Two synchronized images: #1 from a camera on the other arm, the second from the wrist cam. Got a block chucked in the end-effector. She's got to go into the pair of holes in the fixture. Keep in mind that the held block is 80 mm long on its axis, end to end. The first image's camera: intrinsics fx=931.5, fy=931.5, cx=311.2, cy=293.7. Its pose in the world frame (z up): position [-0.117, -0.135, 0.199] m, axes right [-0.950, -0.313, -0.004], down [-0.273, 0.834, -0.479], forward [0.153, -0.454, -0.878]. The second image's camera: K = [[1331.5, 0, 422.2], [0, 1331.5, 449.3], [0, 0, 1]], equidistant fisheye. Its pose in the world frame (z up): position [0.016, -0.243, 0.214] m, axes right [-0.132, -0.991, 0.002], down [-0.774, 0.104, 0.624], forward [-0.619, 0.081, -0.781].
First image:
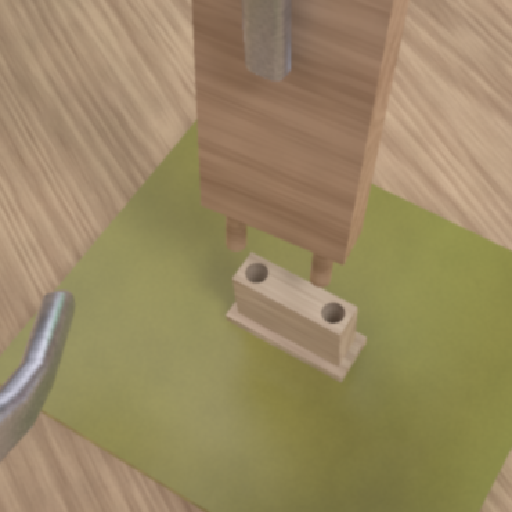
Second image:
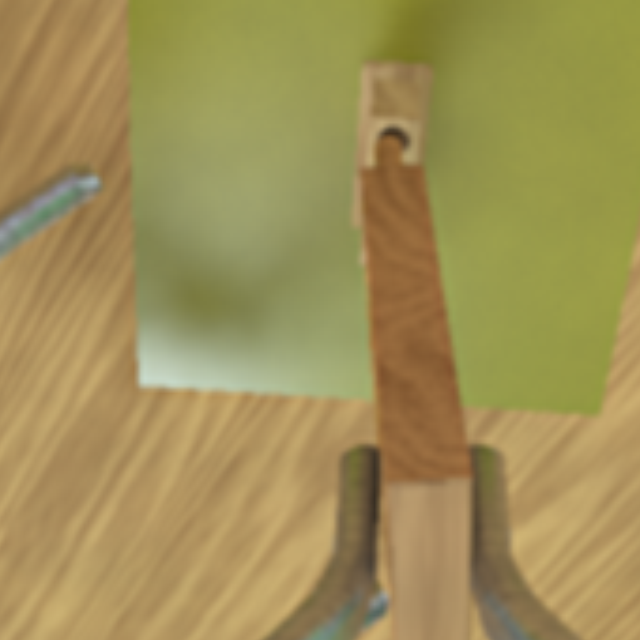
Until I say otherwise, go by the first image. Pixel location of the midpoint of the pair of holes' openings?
(294, 292)
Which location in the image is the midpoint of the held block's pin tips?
(277, 262)
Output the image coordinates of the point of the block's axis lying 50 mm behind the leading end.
(290, 93)
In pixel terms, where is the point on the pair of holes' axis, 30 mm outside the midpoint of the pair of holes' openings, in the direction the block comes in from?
(291, 215)
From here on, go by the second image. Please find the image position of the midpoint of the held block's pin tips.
(389, 201)
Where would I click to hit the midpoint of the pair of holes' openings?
(389, 194)
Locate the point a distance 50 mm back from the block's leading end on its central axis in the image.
(412, 409)
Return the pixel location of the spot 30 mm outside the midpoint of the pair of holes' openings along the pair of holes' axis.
(384, 292)
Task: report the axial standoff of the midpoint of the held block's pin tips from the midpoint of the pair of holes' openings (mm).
9.7 mm
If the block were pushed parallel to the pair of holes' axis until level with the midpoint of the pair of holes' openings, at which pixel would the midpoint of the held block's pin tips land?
(390, 173)
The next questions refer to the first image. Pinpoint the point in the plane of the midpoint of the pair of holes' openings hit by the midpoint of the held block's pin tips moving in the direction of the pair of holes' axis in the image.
(279, 285)
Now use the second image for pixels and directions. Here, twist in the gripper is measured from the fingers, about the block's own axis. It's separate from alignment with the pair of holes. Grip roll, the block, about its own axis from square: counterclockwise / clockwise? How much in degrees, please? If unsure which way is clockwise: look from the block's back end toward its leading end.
Counterclockwise, 1°
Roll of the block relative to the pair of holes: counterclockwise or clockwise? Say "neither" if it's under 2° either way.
Counterclockwise
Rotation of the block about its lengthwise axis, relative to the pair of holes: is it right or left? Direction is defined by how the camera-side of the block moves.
Left
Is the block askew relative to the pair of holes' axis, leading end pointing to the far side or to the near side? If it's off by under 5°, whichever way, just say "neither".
neither
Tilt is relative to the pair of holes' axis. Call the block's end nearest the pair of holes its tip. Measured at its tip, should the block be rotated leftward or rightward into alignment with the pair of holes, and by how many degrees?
Rightward, 4°
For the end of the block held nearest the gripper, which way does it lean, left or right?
right
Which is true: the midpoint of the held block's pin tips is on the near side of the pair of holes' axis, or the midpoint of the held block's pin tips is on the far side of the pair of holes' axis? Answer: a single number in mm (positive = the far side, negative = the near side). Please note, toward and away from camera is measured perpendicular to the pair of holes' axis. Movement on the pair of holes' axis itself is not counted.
-3.8
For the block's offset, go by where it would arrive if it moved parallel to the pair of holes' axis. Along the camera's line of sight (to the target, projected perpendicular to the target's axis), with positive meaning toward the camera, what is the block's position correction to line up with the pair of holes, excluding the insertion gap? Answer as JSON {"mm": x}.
{"mm": -3.8}
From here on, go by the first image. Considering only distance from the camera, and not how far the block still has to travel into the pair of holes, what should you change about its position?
Move it closer to the camera
